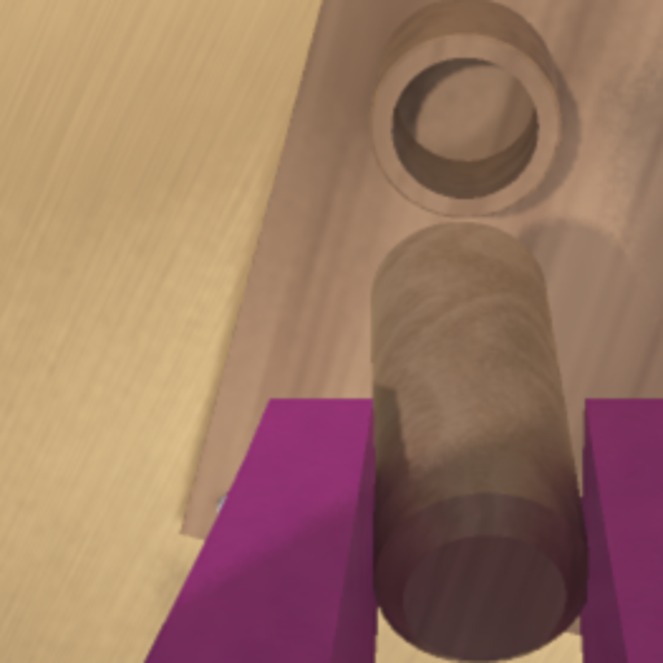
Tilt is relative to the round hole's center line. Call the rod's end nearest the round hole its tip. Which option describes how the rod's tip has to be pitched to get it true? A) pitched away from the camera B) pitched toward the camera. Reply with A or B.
A

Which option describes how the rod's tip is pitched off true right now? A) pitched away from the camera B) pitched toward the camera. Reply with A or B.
B

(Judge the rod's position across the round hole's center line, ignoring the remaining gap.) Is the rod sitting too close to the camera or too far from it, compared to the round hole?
Too far

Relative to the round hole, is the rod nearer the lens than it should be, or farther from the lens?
Farther

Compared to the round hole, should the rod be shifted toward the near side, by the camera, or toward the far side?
Toward the near side, 1.0 mm.

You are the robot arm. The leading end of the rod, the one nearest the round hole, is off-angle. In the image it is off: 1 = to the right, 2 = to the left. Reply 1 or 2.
2

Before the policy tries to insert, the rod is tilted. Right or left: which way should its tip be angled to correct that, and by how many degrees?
Right, 3.2 degrees
